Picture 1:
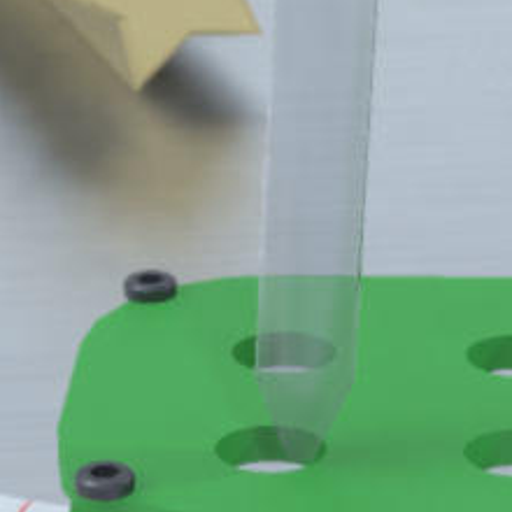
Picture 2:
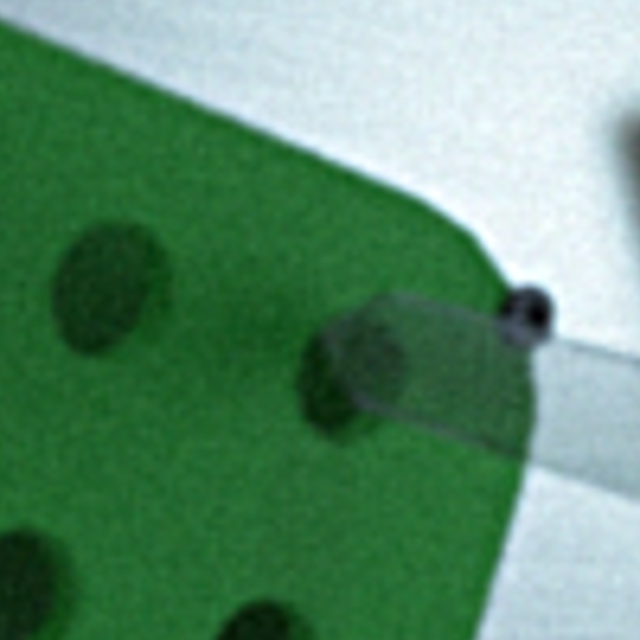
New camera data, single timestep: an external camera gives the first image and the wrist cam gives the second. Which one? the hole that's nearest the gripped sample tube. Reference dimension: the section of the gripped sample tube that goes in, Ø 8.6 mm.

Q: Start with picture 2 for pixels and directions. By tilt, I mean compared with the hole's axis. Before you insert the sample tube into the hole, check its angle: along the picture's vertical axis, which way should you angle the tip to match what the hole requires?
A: Down

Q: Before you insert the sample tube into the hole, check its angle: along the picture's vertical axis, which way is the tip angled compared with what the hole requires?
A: Up

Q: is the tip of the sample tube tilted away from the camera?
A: yes

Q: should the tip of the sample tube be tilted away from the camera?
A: no

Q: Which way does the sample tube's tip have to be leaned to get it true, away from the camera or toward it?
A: Toward

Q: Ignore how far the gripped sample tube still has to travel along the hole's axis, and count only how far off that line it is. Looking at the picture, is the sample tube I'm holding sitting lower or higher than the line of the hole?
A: higher

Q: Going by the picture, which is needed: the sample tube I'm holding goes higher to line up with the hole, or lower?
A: lower

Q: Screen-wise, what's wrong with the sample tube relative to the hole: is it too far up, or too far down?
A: It's too far up on the screen.

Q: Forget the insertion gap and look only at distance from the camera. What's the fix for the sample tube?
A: Move it away from the camera.

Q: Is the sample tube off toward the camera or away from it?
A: toward

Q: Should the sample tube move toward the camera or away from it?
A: away
